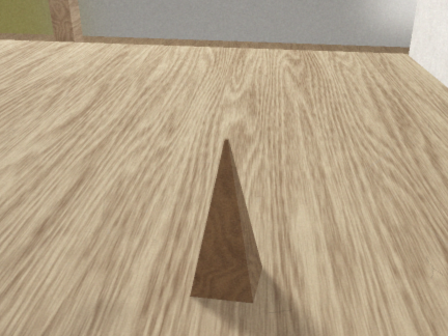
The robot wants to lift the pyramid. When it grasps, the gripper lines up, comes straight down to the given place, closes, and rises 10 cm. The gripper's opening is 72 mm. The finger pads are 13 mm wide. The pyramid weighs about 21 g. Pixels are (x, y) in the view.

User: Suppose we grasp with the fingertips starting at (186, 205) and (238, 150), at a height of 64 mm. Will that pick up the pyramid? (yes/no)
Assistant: yes
